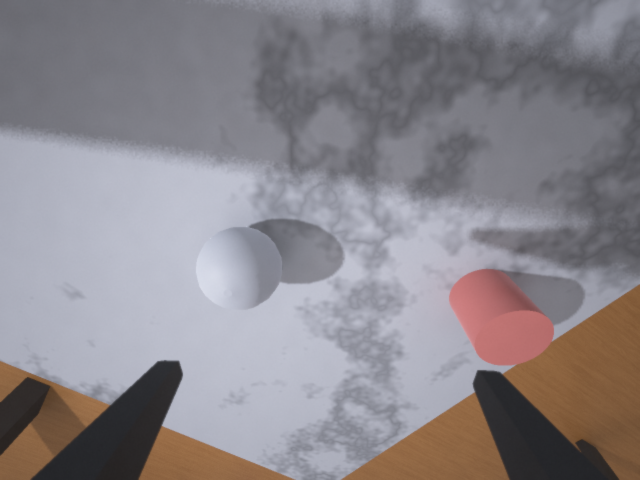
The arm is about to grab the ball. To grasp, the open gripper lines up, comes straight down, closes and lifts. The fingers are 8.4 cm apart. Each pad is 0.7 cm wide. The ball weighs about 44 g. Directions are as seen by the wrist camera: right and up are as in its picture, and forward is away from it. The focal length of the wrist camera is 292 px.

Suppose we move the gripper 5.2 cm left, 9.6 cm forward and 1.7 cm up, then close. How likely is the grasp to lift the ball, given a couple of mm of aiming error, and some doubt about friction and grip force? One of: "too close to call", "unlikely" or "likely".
likely

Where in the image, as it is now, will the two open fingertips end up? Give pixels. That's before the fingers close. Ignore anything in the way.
(171, 272) and (307, 275)

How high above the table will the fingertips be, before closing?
3.2 cm
